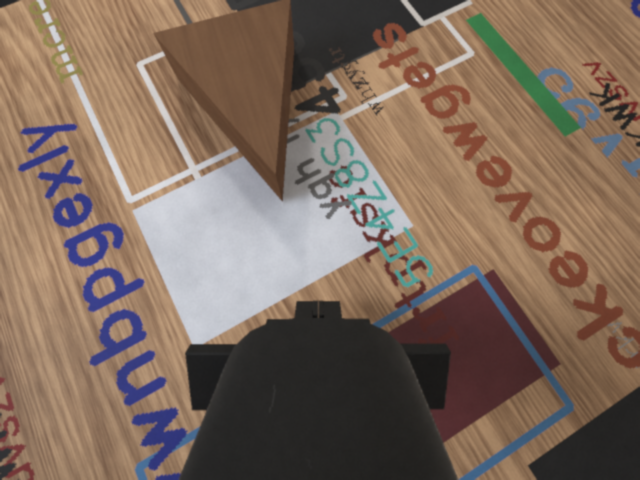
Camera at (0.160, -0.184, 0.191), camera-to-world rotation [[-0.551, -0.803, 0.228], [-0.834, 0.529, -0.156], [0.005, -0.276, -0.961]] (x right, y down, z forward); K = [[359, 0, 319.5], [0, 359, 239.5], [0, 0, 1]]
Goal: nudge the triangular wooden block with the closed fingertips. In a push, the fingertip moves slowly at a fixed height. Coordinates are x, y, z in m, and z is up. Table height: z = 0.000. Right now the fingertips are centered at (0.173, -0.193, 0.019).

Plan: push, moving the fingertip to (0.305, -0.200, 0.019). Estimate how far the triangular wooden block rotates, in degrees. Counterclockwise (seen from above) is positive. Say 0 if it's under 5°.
0
